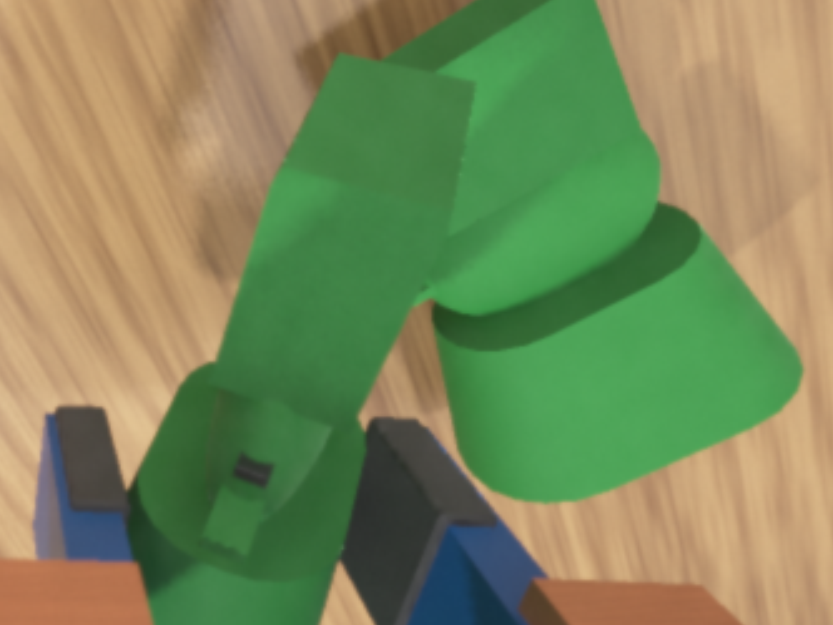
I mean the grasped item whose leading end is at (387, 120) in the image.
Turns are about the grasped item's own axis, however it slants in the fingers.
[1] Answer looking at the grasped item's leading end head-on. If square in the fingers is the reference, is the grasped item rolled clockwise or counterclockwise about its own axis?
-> Clockwise
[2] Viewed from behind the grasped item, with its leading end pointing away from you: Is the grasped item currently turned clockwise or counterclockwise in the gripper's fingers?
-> Counterclockwise
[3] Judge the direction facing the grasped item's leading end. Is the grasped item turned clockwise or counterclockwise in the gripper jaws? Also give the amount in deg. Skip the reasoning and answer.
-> Clockwise, 27 degrees
